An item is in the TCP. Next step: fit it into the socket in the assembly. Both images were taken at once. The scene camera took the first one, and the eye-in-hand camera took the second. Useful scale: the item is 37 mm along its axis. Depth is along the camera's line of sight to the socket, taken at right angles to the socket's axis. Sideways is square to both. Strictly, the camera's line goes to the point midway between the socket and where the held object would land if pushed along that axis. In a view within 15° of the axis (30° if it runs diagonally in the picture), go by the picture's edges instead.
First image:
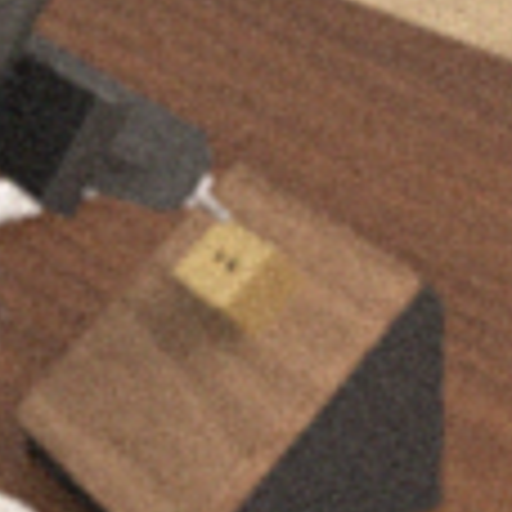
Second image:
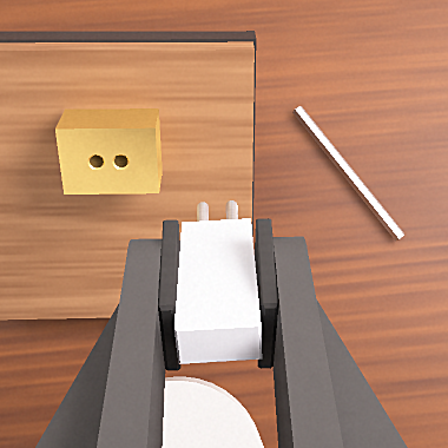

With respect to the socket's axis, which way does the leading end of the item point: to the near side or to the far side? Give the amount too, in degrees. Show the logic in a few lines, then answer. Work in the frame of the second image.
If it were straight, the item would be seen about 29° from end-on
It's seen about 29° from end-on
Its rear end leans 29 - 29 = 0°
Answer: 0°

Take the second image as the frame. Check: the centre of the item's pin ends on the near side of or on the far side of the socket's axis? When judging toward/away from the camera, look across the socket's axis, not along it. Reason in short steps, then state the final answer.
The second image: leading end at [217, 206], socket at [108, 162]
The first image: leading end at [217, 216], socket at [222, 261]
Let g be the gap along the axis, d the offset away from the second image's camera, and s the offset to the right in the second image
s ≈ 21.5 mm
In the second image it looks 2.0 mm out along the axis: 0.45 g + 0.88 d - 0.14 s = 2.0
In the first image it looks 6.3 mm out along the axis: 0.8 g + 0.05 d - 0.6 s = 6.3
Solving: g = 24.4 mm, d = -6.8 mm
Answer: near side
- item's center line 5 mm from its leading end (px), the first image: [201, 200]
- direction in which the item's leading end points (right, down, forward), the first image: [0.52, 0.65, 0.56]
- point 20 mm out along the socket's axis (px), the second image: [94, 209]
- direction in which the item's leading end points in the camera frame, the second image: [-0.04, -0.50, 0.87]
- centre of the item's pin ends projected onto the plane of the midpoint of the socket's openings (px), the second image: [216, 148]
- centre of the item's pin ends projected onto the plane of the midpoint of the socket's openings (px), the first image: [292, 291]
